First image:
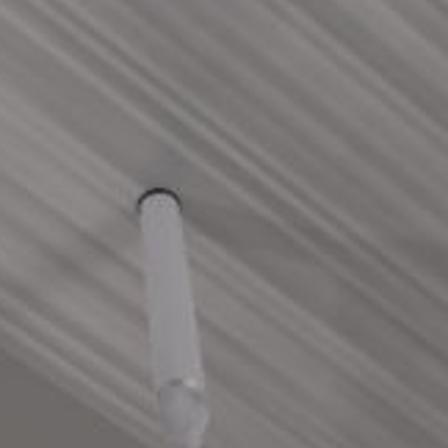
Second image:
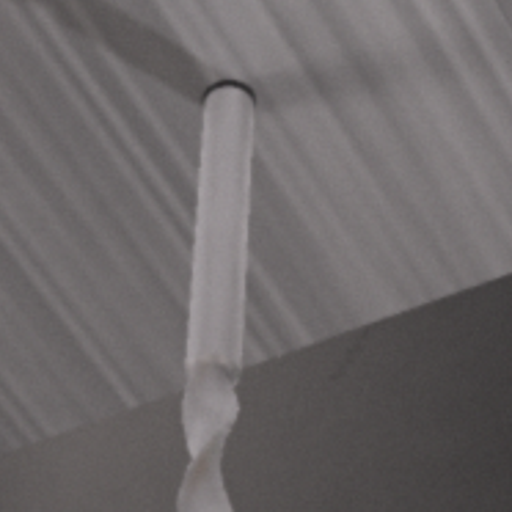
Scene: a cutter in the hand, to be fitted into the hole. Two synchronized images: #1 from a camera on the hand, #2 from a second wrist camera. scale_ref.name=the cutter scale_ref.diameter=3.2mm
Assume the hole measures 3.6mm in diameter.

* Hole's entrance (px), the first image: [158, 207]
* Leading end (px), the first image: [158, 208]
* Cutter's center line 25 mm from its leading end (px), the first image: [182, 402]
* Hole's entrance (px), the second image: [229, 100]
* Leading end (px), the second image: [229, 102]
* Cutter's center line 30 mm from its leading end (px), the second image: [208, 444]
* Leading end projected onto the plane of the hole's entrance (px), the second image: [229, 100]
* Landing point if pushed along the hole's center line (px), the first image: [158, 207]
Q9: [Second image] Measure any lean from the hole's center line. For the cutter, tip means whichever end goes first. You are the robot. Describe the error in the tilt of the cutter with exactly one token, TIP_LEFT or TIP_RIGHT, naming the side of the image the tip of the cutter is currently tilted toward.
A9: TIP_RIGHT
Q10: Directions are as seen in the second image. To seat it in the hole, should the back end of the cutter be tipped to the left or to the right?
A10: right
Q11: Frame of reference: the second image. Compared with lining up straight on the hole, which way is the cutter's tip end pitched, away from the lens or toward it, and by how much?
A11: Away from the lens, 2°
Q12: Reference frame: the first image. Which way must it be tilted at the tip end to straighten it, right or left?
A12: right
